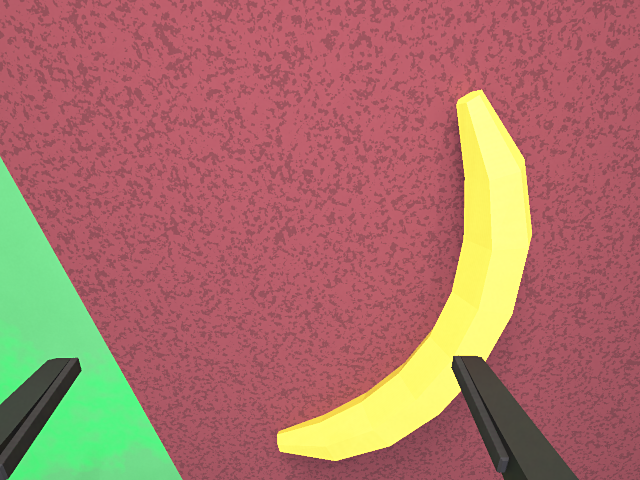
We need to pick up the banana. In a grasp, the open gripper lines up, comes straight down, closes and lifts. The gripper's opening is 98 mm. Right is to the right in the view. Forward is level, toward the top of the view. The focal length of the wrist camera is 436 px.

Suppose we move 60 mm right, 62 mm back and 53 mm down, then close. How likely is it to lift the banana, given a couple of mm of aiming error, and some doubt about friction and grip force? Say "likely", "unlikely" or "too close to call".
too close to call

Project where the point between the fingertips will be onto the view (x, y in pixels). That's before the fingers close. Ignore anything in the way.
[423, 389]

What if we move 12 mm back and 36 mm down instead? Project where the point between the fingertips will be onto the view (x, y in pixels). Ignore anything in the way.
[278, 318]

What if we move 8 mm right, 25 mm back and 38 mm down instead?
[302, 344]
